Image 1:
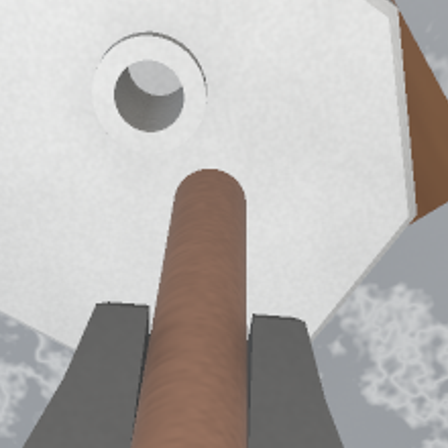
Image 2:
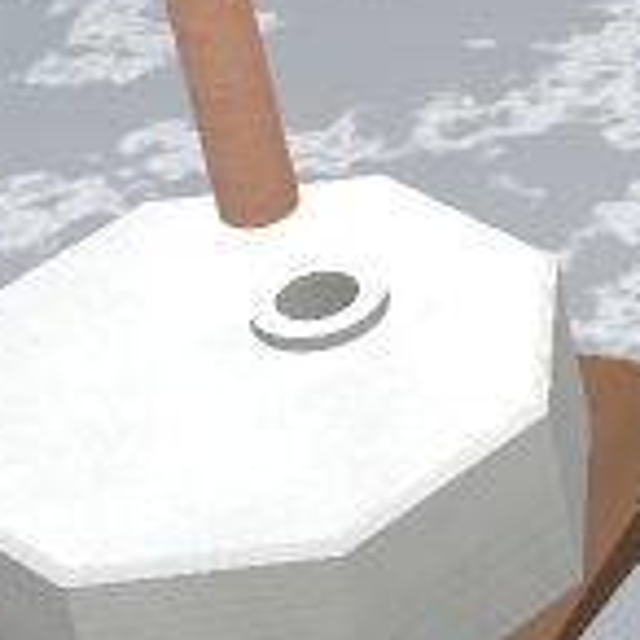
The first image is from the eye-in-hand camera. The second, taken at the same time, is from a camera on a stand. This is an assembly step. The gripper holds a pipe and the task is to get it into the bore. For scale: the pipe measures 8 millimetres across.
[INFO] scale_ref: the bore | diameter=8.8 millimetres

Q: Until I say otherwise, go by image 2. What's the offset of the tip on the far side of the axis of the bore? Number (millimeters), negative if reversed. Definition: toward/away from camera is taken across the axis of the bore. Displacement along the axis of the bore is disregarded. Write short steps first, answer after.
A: Image 2: tip at (259, 206), bore at (316, 295)
Image 1: tip at (209, 203), bore at (149, 97)
Let g be the gap along the axis, d the offset away from image 2's camera, and s the offset to the right in image 2
s ≈ -3.4 mm
In image 2 it looks 9.8 mm out along the axis: 0.83 g + 0.56 d = 9.8
In image 1 it looks 9.6 mm across the axis (right is positive): -1.0 d + 0.02 s = 9.6
Solving: g = 18.3 mm, d = -9.7 mm
Answer: -9.7
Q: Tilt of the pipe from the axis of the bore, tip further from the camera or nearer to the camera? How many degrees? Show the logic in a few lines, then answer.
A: If it were straight, the pipe would be seen about 58° from end-on
It's seen about 58° from end-on
Its tail end leans 58 - 58 = 0°
Answer: 0°
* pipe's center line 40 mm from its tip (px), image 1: (192, 417)
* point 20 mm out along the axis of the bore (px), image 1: (133, 150)
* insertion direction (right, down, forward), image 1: [0.03, -0.58, 0.81]
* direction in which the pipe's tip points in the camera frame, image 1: [0.04, -0.58, 0.81]
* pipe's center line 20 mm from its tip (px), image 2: (216, 34)
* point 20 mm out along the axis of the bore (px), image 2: (278, 134)
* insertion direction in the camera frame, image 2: [0.10, 0.83, 0.54]
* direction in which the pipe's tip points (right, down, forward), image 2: [0.11, 0.84, 0.54]
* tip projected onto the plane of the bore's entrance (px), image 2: (295, 355)
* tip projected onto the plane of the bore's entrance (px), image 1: (213, 149)
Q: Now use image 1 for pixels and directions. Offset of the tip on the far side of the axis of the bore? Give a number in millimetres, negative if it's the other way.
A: 5.0
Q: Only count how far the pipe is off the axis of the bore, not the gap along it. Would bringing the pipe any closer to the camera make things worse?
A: No
